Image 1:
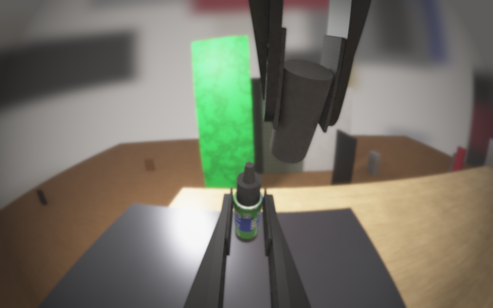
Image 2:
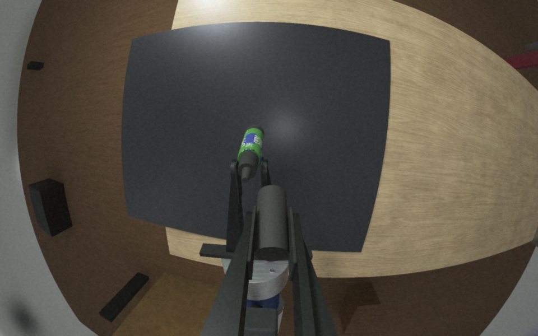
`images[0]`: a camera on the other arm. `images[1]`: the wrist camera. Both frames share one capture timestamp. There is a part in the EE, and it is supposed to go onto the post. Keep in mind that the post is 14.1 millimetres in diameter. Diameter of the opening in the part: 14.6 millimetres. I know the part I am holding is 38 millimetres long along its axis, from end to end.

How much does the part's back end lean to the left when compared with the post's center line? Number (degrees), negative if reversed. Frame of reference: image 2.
-1
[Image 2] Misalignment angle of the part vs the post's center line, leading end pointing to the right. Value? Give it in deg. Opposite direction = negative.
-1
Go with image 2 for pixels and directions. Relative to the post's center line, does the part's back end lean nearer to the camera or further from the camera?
Further
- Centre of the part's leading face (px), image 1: [288, 149]
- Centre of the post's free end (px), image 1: [249, 164]
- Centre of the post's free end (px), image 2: [245, 180]
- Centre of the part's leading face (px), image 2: [272, 194]
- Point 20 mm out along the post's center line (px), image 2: [241, 202]
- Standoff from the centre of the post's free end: 1.14 cm
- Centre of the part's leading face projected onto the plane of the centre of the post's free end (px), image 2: [272, 182]
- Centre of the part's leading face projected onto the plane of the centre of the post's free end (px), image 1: [284, 167]
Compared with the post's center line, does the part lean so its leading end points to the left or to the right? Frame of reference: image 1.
Left
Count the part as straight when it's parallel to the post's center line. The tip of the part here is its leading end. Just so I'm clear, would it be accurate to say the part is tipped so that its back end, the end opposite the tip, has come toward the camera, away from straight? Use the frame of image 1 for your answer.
Yes
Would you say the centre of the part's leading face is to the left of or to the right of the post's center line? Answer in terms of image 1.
Right
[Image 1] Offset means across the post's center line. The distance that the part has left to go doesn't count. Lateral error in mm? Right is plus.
17.0 mm
